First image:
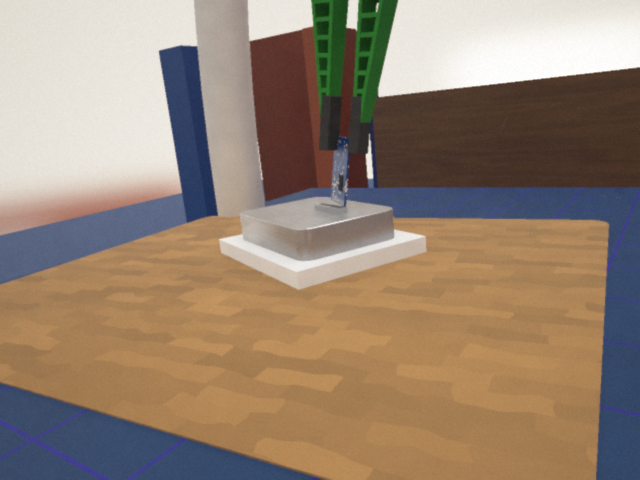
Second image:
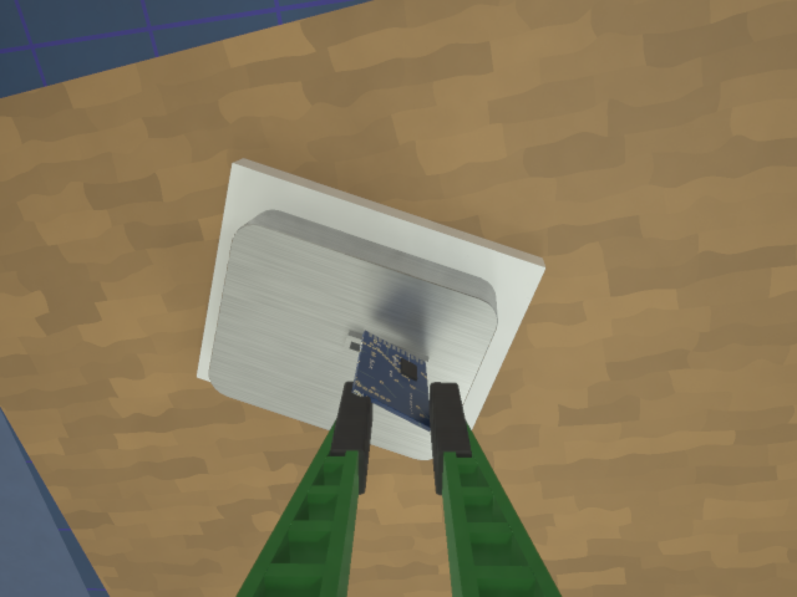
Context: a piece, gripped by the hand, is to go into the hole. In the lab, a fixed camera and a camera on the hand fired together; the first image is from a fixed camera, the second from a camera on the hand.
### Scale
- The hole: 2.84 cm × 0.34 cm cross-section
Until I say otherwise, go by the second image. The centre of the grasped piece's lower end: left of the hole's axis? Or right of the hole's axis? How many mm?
right, 2.5 mm
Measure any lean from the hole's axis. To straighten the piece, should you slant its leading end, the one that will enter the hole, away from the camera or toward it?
toward
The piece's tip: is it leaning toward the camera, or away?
away
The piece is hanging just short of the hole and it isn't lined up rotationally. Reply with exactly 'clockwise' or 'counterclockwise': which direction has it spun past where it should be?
clockwise
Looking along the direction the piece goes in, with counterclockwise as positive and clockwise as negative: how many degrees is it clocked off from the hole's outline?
-12°
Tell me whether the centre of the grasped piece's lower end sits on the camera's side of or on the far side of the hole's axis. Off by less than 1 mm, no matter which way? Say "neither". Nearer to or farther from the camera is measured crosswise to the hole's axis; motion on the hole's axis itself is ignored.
camera's side
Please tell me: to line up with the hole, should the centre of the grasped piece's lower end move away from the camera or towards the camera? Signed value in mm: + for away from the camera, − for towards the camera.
5.6
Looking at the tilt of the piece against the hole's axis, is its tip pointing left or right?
left
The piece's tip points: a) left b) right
a
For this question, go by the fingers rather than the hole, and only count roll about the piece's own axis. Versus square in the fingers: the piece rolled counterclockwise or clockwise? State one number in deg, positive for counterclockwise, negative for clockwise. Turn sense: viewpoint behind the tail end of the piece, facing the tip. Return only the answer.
-30
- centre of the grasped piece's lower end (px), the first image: (338, 202)
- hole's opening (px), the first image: (330, 205)
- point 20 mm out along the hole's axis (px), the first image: (327, 178)
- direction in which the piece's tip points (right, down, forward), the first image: [-0.06, 0.97, 0.24]
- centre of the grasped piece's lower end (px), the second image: (394, 347)
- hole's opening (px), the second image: (385, 356)
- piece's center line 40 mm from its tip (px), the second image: (392, 398)
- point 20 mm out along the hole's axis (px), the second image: (376, 384)
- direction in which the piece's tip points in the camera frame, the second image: [0.01, -0.31, 0.95]
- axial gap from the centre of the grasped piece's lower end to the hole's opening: 1.1 mm
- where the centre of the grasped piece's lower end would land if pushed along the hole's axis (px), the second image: (395, 346)
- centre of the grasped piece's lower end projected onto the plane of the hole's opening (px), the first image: (338, 204)
